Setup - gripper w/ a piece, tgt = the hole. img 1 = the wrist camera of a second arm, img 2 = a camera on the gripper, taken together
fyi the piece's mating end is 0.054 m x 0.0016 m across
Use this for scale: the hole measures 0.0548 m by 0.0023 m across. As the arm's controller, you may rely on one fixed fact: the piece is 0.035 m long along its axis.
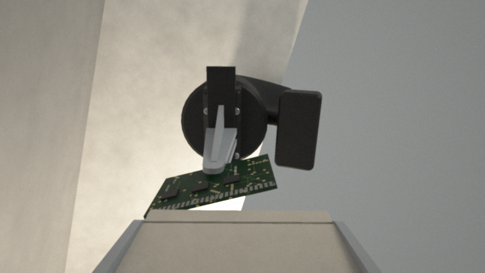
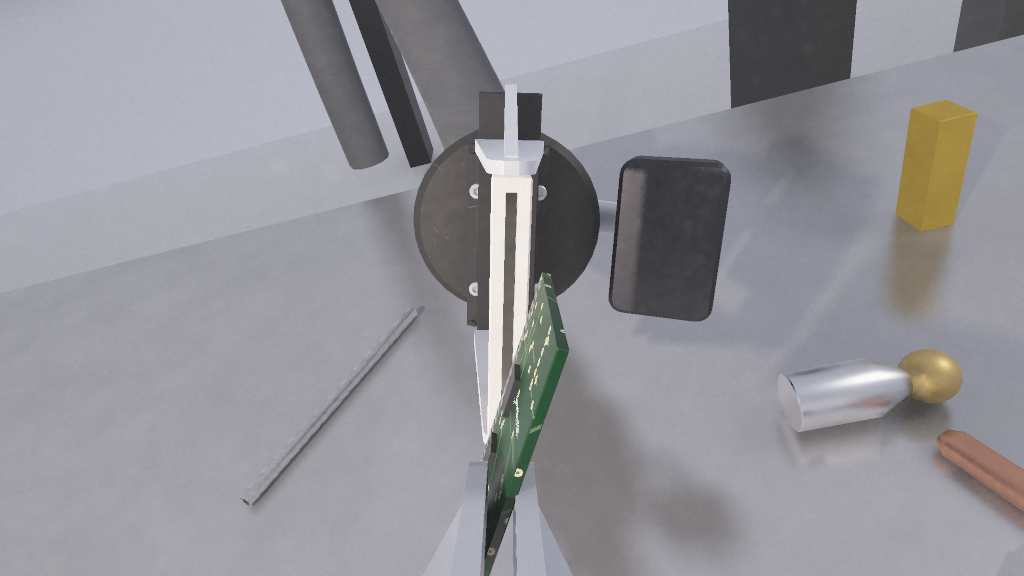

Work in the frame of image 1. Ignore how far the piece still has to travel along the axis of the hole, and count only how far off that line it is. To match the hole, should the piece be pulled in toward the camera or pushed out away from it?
Pulled in
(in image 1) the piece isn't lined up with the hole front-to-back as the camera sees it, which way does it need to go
forward, toward the camera
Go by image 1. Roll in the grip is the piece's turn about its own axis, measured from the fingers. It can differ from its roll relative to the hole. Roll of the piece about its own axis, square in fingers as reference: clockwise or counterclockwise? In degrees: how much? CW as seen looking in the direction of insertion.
15° clockwise
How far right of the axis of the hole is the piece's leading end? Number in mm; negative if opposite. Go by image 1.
-11
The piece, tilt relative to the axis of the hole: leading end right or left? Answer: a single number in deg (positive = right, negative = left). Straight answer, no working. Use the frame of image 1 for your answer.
0
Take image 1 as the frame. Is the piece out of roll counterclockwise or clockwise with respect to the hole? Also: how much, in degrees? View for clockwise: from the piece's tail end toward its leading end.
15° clockwise
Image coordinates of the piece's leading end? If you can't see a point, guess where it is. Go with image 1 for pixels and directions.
(209, 202)
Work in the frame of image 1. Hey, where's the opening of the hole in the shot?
(238, 219)
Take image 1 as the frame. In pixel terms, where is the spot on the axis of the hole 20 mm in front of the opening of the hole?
(239, 191)
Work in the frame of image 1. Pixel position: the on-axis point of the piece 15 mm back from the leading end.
(213, 185)
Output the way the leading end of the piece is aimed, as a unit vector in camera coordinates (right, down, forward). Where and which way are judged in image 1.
[0.01, 0.29, -0.96]
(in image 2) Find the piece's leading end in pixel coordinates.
(504, 400)
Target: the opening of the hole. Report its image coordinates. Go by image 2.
(508, 324)
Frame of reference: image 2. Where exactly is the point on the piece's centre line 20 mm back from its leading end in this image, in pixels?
(503, 460)
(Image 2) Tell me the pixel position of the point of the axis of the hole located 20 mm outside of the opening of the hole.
(508, 364)
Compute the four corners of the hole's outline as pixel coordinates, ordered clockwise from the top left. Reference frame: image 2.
(505, 192), (517, 193), (510, 438), (500, 438)
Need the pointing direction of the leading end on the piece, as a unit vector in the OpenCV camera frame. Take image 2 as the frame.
[0.00, -0.30, 0.95]
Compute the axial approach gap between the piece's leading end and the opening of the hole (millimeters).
12
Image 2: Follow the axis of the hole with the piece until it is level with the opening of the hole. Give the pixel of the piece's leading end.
(504, 374)
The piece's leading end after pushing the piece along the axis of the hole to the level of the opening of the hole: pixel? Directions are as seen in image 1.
(205, 220)
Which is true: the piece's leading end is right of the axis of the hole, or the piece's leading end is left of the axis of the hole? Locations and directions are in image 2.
left
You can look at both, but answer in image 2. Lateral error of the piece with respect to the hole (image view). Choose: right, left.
Left
